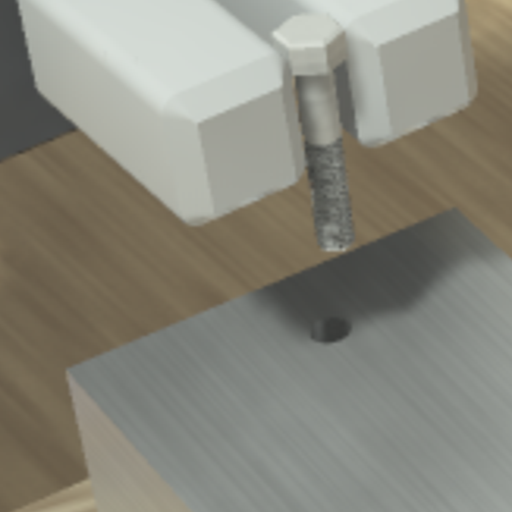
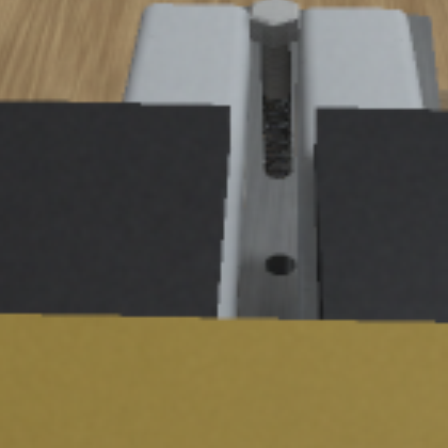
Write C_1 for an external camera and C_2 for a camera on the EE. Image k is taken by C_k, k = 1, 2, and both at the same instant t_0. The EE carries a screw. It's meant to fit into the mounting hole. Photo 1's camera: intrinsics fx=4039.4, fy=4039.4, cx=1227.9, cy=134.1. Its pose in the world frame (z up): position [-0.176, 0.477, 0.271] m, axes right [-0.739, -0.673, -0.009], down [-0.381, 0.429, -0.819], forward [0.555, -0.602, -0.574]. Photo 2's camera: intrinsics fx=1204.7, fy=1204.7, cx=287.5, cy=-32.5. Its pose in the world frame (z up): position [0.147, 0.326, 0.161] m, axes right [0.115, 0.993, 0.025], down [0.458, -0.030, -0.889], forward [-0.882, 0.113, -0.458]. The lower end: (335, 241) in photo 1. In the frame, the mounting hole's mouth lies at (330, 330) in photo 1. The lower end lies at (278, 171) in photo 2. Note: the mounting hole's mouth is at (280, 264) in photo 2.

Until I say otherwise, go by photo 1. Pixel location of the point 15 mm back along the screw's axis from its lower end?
(314, 77)
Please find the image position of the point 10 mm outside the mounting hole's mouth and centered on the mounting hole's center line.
(312, 229)
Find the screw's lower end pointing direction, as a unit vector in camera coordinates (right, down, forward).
[-0.01, 0.84, 0.54]
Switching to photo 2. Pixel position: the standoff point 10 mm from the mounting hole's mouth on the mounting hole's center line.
(282, 188)
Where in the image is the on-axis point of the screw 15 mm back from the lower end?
(275, 47)
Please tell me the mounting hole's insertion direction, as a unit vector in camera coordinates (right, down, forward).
[-0.03, 0.89, 0.46]
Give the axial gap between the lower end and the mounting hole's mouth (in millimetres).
10.1 mm
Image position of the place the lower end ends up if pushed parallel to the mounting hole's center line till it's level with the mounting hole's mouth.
(276, 247)
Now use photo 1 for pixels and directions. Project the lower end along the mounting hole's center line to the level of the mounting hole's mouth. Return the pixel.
(353, 344)
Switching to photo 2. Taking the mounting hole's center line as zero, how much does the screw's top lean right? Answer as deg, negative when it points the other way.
-2
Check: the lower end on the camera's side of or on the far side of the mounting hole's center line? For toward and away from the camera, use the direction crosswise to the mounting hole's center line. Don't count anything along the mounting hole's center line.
far side
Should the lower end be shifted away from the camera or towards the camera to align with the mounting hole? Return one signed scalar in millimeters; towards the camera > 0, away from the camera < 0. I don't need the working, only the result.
2.7
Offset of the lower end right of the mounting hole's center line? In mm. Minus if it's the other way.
-0.5
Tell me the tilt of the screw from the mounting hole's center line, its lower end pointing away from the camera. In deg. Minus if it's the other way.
1
